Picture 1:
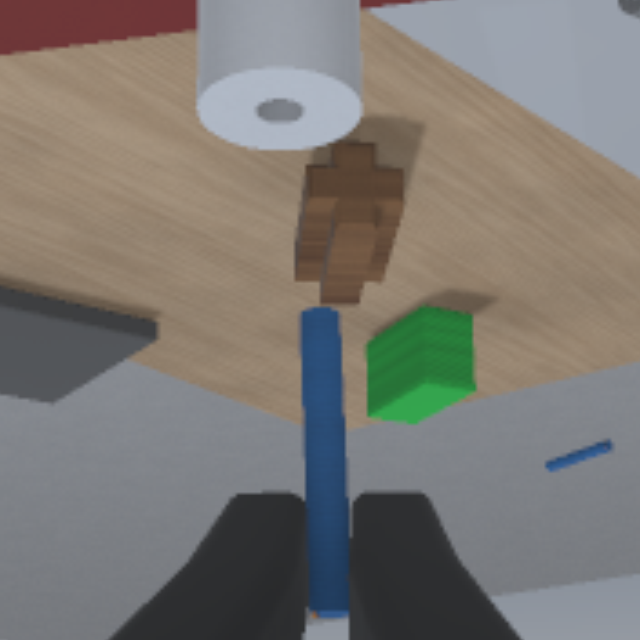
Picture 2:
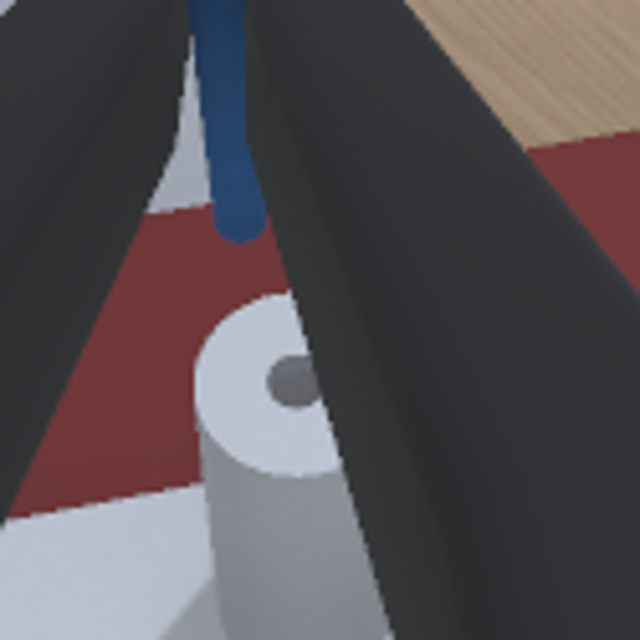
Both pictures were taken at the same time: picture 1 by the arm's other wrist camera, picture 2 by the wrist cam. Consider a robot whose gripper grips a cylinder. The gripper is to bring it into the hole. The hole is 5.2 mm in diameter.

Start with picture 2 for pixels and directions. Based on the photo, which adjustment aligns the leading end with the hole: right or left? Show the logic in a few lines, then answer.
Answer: Leading end at (240, 220), hole at (297, 381)
Gap along the axis ≈ 23.3 mm
Pushed straight in, it lands at (252, 377)
Its miss has a component of 44.8 px left
Scale that way ≈ 11.66 px/mm
Offset = 44.8 / 11.66 = 3.8 mm
So: Right
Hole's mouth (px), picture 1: (280, 111)
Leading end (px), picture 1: (319, 314)
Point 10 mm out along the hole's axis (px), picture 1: (280, 196)
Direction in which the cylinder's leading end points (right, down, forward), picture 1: [-0.05, -0.95, 0.30]
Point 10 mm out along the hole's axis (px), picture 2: (294, 317)
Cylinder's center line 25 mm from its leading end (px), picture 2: (218, 14)
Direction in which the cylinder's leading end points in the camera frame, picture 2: [0.04, 0.72, 0.69]
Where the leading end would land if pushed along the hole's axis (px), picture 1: (316, 112)
